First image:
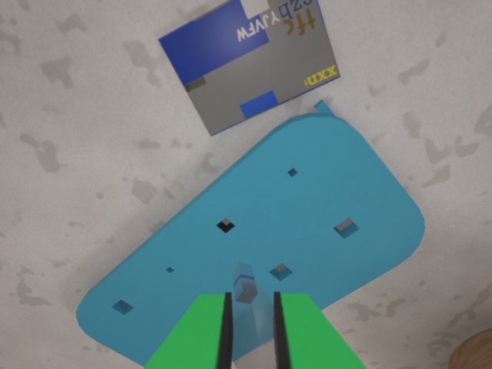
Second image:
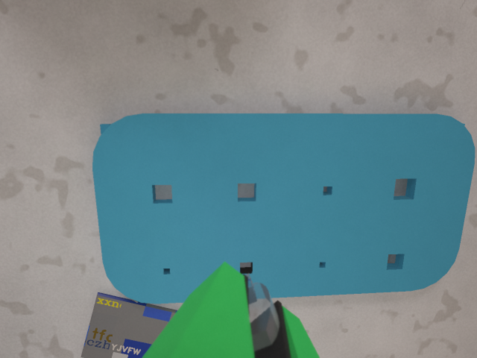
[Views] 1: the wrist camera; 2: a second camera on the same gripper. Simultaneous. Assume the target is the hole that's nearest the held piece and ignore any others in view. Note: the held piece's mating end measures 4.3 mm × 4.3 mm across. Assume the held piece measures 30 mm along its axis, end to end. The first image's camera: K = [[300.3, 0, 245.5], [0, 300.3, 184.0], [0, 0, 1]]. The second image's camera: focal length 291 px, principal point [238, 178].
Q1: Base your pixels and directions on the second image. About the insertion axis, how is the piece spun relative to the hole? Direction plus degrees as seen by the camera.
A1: CCW 20°

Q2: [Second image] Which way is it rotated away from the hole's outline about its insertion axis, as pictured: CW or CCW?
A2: CCW

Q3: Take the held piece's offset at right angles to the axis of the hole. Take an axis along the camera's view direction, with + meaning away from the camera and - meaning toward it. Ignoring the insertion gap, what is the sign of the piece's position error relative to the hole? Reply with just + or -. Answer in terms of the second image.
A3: -

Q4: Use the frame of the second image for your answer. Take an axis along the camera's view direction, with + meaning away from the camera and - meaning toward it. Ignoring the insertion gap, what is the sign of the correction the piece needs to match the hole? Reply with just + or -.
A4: +

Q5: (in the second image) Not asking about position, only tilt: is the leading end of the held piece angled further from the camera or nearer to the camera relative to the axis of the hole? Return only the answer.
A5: further

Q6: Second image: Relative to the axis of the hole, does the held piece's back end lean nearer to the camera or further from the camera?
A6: nearer

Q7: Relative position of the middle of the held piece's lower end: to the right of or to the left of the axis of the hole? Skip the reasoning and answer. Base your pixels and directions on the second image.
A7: left

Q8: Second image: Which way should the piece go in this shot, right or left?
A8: It should go right.

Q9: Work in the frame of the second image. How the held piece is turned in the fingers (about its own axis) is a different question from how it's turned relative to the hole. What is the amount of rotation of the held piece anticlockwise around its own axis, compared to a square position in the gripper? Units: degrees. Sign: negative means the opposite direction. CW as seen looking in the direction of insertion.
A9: -28
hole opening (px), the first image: [225, 225]
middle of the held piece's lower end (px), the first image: [241, 268]
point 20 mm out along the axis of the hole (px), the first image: [221, 269]
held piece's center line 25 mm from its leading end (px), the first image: [257, 358]
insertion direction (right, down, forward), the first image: [0.00, -0.47, 0.88]
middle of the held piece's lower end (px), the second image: [244, 282]
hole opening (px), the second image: [246, 268]
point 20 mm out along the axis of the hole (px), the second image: [253, 302]
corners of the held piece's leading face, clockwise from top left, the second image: [235, 278], [249, 273], [254, 286], [240, 291]
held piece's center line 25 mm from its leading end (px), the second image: [251, 329]
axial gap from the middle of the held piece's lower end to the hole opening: 17.4 mm
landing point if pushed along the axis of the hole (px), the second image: [239, 254]
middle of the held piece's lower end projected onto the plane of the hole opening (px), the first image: [241, 231]

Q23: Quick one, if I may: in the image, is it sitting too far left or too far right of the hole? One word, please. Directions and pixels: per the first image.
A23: right

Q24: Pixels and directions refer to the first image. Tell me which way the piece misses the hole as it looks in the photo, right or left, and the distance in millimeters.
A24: Right, 5.5 millimeters

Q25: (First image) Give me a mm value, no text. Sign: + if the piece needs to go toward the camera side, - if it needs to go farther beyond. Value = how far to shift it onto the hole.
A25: 1.9

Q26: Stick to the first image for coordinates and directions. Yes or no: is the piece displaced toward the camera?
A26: No
